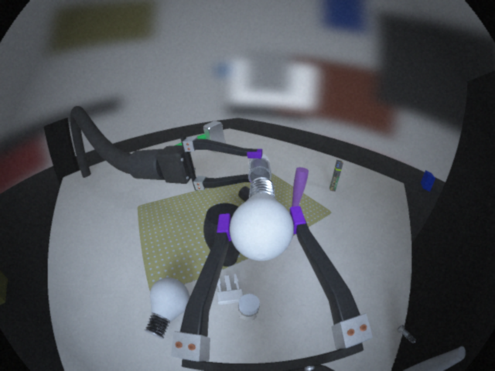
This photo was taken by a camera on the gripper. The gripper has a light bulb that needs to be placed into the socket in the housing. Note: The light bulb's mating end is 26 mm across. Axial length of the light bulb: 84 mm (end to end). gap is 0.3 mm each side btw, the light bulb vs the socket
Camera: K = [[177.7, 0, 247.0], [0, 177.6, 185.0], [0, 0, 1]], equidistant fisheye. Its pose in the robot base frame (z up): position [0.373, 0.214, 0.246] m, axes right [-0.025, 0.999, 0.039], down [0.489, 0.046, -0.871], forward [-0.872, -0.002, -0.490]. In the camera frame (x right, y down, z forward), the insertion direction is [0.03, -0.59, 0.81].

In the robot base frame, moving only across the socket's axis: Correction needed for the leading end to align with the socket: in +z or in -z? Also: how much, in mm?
-z, 17 mm
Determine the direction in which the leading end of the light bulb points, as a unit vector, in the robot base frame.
[-0.99, 0.04, 0.15]
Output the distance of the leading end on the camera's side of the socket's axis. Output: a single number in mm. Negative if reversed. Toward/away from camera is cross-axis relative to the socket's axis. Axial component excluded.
17
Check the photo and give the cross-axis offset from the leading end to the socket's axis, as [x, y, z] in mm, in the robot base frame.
[-2.0, 0.2, -16.9]
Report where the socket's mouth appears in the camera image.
(259, 176)
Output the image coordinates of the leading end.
(262, 186)
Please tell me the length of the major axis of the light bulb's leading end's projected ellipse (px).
22 px
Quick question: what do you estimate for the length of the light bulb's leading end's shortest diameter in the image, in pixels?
17 px
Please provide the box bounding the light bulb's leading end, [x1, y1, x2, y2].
[251, 177, 273, 194]
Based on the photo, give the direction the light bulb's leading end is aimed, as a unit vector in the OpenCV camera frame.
[0.07, -0.61, 0.79]
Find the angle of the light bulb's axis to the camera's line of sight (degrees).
38°
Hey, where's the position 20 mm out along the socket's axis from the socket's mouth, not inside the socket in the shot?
(260, 185)
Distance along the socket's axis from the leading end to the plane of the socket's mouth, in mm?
45 mm
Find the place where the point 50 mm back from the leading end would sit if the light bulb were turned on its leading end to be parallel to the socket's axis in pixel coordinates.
(264, 221)
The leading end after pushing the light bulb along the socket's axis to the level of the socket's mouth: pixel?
(260, 165)
